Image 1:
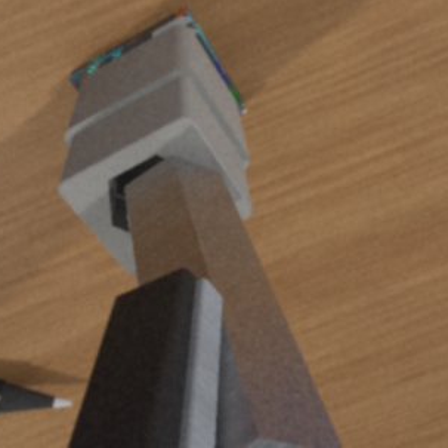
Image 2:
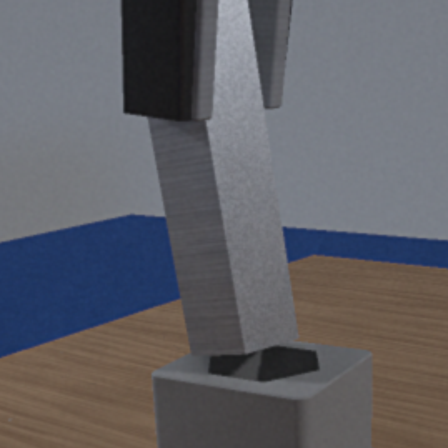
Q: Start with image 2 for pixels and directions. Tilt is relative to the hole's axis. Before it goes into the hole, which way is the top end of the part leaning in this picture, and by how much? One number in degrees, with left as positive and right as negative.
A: 7°

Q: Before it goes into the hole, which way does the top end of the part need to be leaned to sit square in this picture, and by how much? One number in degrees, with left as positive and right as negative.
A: -7°

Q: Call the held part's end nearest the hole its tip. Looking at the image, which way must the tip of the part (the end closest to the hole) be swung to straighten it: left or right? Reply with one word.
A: left

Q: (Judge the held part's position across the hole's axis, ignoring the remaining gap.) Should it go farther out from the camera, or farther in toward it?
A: Farther in toward the camera, 2.7 mm.

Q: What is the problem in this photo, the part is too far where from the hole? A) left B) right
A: A

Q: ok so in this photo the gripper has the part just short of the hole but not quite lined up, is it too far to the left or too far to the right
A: too far to the left

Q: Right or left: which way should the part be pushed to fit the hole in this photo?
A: It should be pushed to the right.

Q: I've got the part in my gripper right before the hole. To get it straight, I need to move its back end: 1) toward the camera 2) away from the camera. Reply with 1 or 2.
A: 1

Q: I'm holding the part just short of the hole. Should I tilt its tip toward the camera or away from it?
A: Away from the camera.
